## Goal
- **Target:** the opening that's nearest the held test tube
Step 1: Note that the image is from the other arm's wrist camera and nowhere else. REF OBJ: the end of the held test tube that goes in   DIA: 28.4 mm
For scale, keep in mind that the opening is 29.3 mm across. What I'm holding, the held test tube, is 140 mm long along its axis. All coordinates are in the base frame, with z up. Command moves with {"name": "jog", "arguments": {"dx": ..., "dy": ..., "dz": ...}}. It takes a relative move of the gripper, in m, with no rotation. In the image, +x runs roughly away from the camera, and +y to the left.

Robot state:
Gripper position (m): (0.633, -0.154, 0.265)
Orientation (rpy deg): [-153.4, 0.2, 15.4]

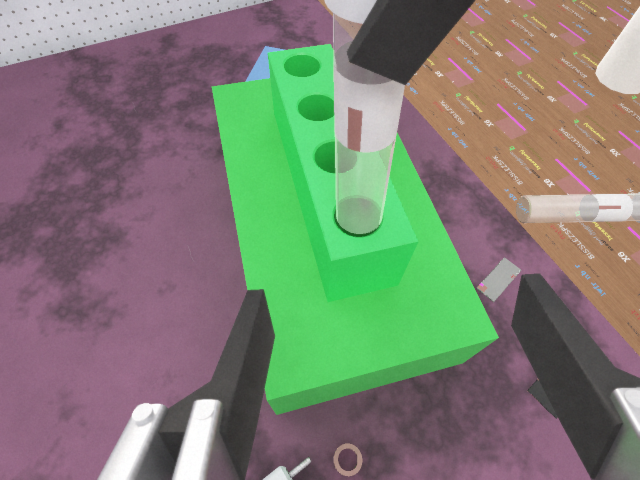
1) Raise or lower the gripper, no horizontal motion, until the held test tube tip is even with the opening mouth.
{"name": "jog", "arguments": {"dx": 0.000, "dy": 0.000, "dz": -0.002}}
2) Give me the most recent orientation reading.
[-153.4, 0.2, 15.4]
